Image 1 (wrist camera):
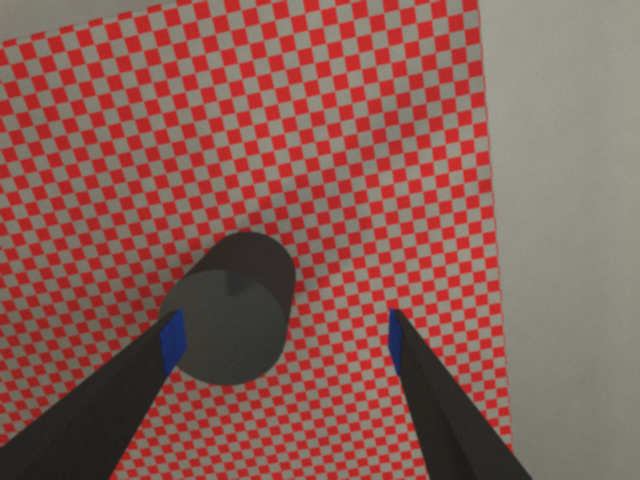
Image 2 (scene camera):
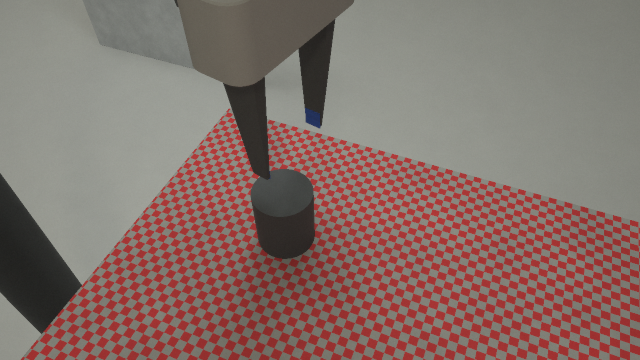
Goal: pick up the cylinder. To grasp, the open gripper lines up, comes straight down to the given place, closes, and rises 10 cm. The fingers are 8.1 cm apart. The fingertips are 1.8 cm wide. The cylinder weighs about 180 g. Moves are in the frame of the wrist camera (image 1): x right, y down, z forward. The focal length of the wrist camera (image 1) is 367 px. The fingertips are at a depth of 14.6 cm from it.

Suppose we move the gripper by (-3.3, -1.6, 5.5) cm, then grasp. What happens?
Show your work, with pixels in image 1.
Open fingertips: (161, 274) and (309, 273)
Their height above the table: 3.6 cm
Way in: clear.
The fingers overlap it by 3.4 cm from their tips.
Width at the pads: 5.8 cm
Once gripped, the pads press on it about 15° from head-on.
Weight: about 180 g
Center of mass: (238, 298), 1.6 cm horizontally from the middle of where it's gripped
The pads can hold that.
Answer: It's held firmly, and lifts cleanly.
